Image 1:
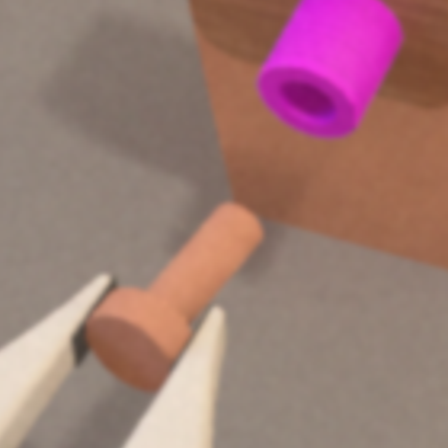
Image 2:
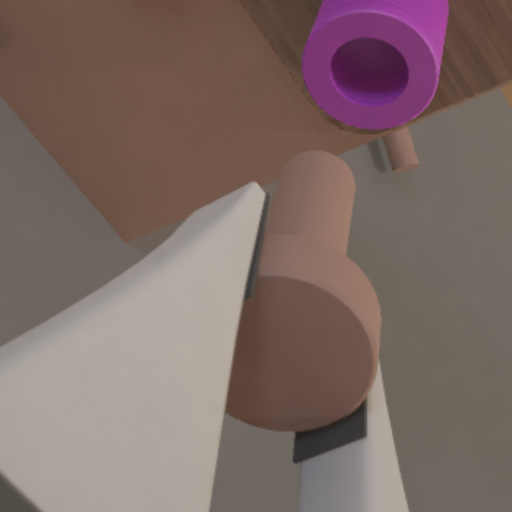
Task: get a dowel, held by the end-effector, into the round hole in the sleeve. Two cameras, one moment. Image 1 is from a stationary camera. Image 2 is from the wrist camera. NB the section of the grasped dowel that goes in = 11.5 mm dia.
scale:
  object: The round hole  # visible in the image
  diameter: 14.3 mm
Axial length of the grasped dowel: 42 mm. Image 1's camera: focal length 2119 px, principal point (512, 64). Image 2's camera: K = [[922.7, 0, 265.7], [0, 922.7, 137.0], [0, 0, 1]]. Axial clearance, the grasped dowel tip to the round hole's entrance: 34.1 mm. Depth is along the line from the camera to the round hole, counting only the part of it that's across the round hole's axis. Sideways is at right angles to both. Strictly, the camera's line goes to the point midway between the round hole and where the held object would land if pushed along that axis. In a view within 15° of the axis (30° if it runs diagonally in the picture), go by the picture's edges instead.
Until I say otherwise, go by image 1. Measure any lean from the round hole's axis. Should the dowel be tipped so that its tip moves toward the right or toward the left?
Its tip should move toward the left.
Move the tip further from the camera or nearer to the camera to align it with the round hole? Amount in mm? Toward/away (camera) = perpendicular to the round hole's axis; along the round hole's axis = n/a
3 mm nearer
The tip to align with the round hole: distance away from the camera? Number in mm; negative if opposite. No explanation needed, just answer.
-3
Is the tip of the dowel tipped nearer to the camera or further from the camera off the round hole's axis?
further
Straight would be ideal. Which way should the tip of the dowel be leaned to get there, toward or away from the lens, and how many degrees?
Toward the lens, 6°
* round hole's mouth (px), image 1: (307, 102)
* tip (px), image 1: (239, 224)
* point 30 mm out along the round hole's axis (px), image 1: (251, 203)
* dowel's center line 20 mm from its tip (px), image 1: (188, 284)
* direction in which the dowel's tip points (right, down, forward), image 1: [0.45, -0.58, 0.68]
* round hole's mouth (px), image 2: (368, 72)
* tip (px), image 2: (317, 185)
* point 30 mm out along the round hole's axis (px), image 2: (342, 170)
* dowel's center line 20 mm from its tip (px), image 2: (301, 253)
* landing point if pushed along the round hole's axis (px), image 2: (351, 72)
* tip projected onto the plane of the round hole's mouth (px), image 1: (302, 108)
